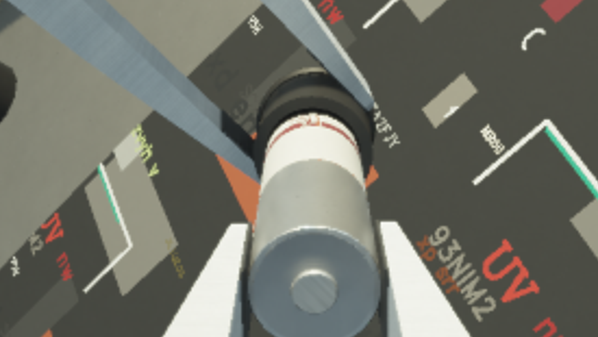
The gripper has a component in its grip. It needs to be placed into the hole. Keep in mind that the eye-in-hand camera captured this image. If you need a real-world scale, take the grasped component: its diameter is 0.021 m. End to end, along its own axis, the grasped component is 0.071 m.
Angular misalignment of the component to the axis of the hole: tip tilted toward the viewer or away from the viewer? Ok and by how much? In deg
0°

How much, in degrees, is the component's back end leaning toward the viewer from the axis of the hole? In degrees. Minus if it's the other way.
0

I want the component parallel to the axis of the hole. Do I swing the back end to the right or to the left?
left
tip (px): [312, 159]
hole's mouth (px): [312, 154]
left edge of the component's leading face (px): [265, 155]
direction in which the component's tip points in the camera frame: [-0.02, -0.35, 0.94]
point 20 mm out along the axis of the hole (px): [309, 182]
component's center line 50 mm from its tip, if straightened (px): [303, 242]
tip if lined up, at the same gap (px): [312, 159]
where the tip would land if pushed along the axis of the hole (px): [313, 154]
